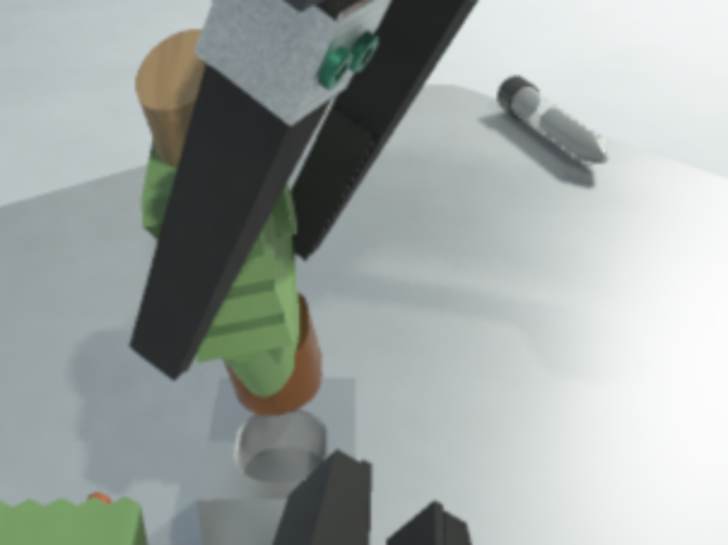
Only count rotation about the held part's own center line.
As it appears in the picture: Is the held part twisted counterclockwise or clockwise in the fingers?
counterclockwise

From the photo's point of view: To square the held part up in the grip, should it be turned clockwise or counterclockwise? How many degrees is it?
clockwise, 27 degrees

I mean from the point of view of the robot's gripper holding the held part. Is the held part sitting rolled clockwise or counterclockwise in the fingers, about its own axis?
counterclockwise

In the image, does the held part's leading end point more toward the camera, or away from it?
away
